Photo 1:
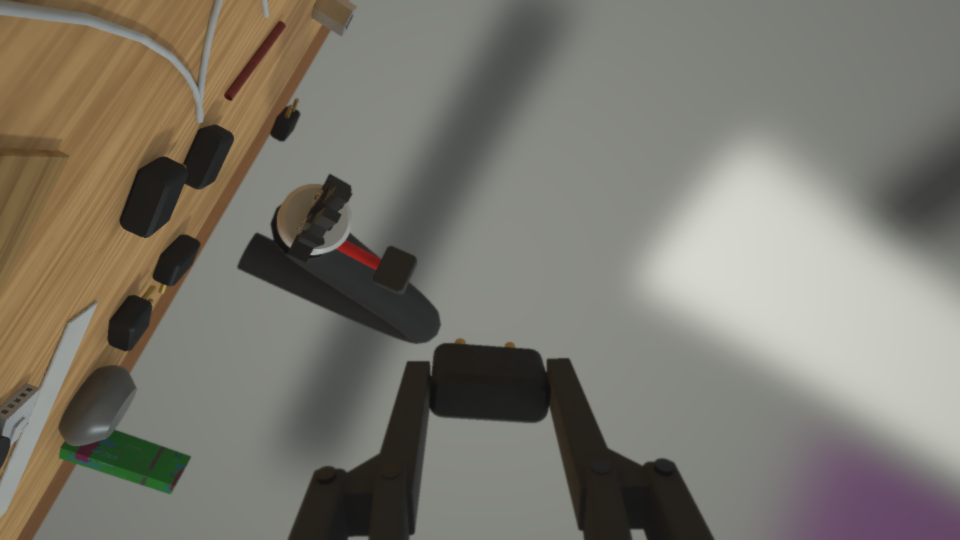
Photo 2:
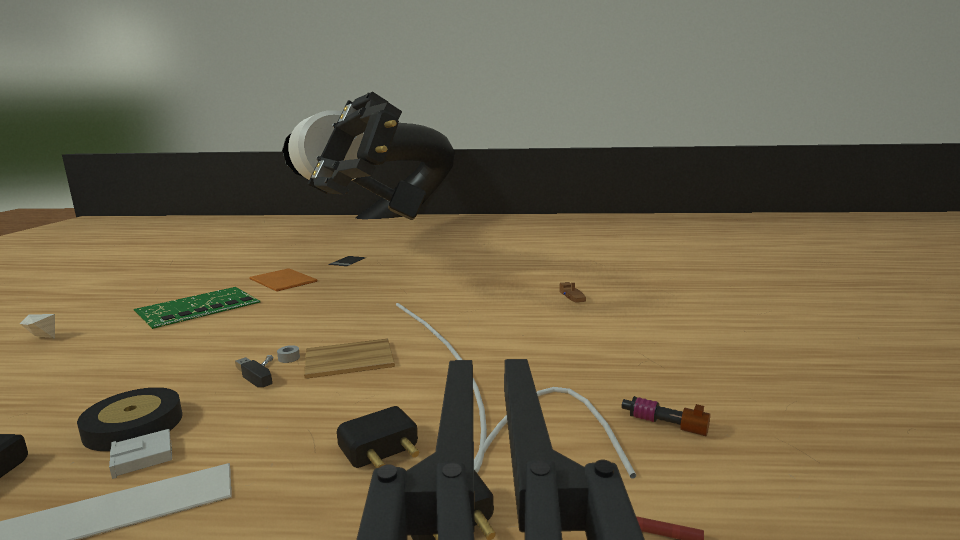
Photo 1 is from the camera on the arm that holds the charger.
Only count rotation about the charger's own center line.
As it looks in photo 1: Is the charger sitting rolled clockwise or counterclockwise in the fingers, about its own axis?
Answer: clockwise

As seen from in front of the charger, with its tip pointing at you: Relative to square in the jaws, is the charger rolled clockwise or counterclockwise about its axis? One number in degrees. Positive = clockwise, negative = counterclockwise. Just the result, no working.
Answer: -6

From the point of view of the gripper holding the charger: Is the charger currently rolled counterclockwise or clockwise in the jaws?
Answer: clockwise

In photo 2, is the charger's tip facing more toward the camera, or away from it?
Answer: toward

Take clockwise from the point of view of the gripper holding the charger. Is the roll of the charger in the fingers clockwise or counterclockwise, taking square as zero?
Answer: clockwise
